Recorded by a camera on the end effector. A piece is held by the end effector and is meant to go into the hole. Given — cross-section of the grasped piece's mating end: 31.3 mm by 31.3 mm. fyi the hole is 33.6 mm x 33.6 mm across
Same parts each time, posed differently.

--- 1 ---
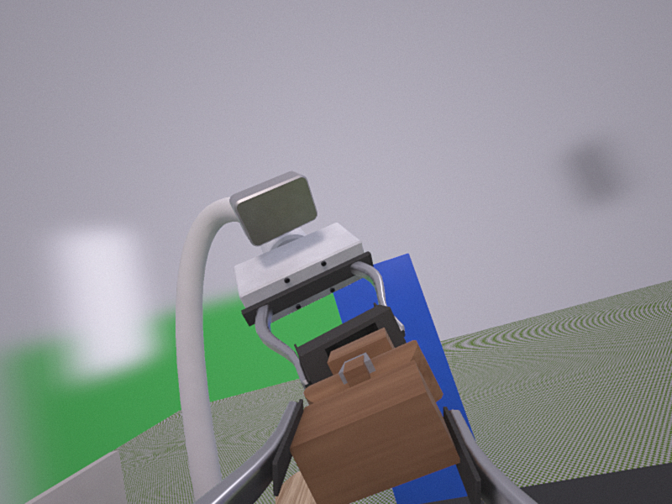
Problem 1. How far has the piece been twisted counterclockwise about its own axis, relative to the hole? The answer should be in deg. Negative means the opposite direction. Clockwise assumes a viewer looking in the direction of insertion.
2
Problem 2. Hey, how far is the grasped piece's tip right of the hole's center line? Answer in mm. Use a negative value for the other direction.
0.1
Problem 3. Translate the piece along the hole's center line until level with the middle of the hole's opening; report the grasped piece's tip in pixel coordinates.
(362, 357)

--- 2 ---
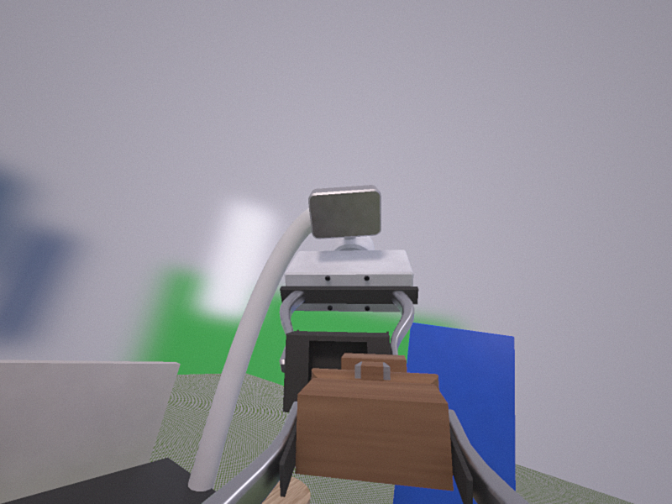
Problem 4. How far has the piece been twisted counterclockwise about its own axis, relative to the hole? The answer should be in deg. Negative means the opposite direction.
0
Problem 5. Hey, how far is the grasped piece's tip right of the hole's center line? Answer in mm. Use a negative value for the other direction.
20.4
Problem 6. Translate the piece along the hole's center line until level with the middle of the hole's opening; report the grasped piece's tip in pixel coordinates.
(374, 381)

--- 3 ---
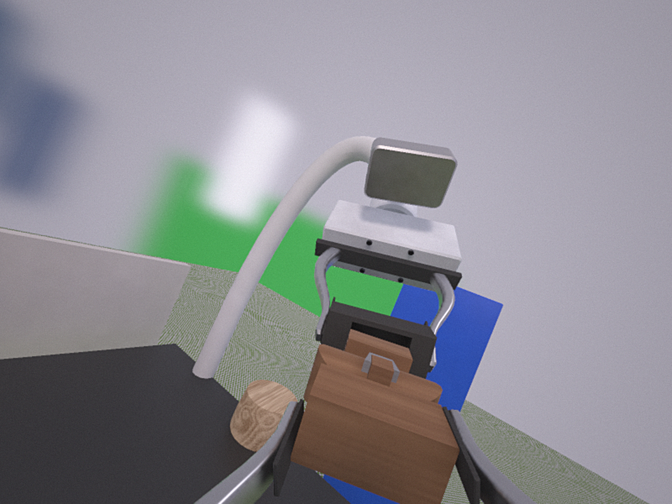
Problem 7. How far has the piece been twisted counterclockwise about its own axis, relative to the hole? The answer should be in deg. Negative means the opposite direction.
-3
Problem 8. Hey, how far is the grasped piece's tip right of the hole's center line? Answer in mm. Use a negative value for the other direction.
-2.4
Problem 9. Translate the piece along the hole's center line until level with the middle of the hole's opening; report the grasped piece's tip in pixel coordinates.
(370, 359)

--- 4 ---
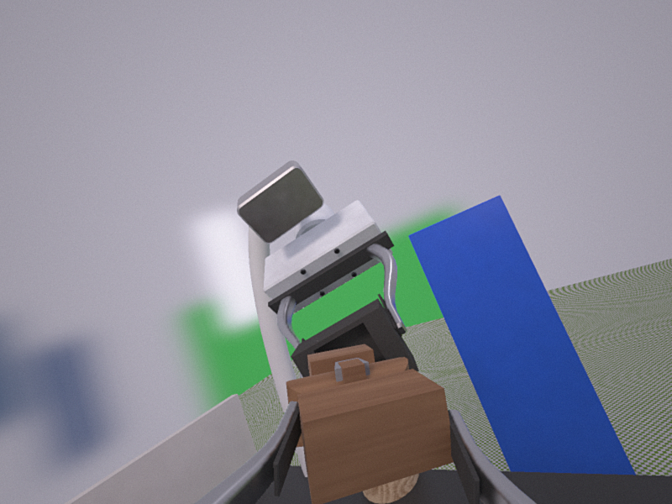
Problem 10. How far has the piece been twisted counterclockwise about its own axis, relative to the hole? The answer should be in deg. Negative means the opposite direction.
-24
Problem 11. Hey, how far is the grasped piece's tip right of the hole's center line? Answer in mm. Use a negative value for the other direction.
-5.7
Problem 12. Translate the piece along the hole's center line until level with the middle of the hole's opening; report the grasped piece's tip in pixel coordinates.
(342, 367)

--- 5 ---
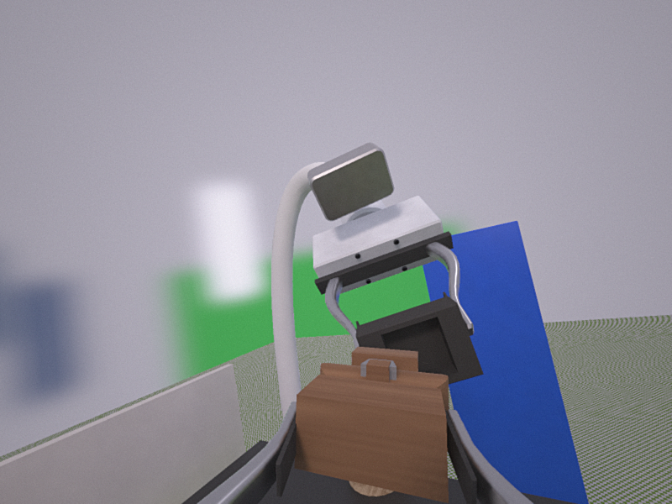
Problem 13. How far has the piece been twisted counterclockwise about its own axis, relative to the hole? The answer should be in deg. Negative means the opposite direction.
-19
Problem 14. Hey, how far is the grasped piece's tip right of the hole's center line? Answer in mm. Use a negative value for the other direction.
-20.3
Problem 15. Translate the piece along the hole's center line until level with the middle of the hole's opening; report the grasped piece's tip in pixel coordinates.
(385, 366)

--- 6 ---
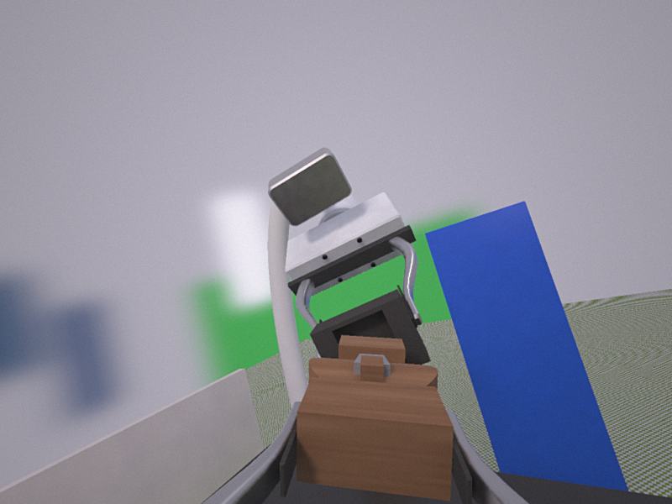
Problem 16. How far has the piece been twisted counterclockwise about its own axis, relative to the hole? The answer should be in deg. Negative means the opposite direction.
-27
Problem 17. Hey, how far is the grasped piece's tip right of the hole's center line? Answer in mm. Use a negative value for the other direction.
2.3
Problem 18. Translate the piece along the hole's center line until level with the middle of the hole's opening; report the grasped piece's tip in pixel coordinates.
(371, 349)

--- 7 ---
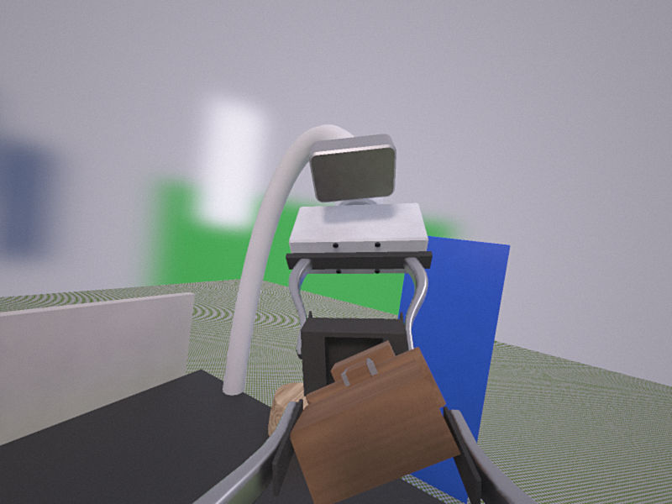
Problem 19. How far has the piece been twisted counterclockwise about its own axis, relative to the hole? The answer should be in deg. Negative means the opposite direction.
25
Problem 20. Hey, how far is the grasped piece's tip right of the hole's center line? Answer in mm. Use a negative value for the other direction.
11.1
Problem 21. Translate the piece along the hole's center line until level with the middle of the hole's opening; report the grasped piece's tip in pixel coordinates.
(373, 366)

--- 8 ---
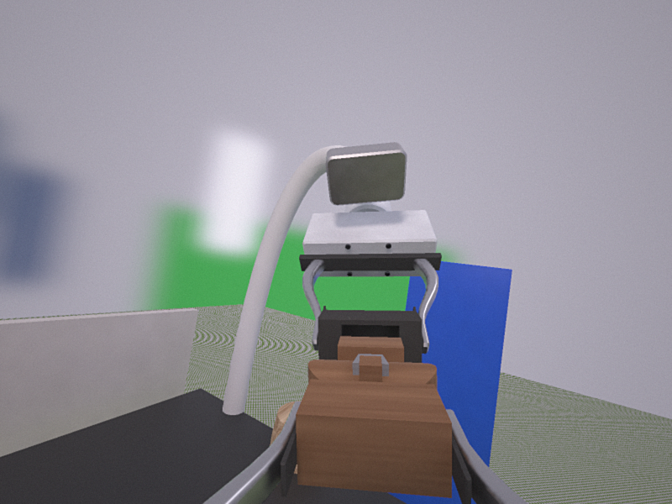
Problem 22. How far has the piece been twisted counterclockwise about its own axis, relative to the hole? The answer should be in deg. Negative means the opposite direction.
0
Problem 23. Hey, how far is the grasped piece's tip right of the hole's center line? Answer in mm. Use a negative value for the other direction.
0.0
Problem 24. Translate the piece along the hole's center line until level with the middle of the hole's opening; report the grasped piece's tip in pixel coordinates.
(370, 353)
